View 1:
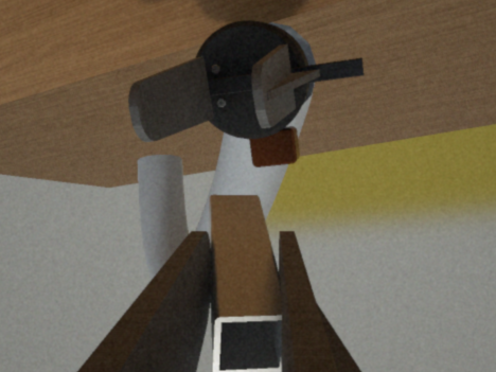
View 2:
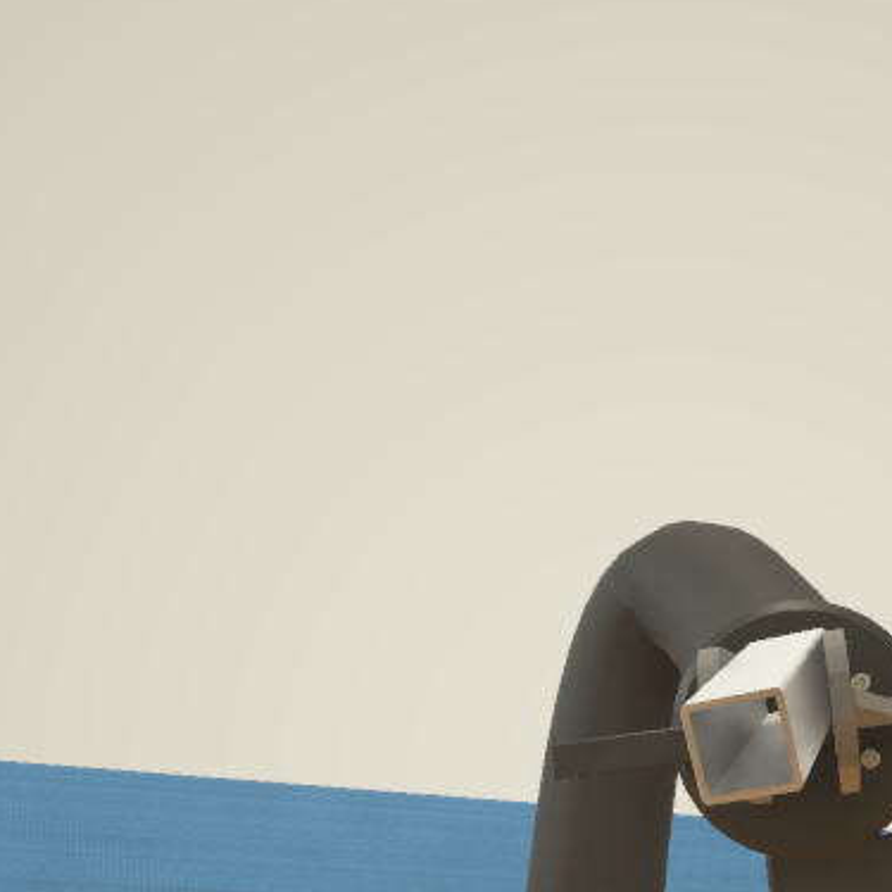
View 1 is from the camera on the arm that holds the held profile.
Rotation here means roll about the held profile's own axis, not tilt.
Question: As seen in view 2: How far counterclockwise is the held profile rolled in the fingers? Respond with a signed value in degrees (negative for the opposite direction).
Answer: 4

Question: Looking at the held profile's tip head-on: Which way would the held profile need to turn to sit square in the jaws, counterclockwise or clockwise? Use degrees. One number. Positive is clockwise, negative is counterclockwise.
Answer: 4

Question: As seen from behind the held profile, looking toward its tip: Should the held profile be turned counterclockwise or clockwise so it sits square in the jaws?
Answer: Counterclockwise
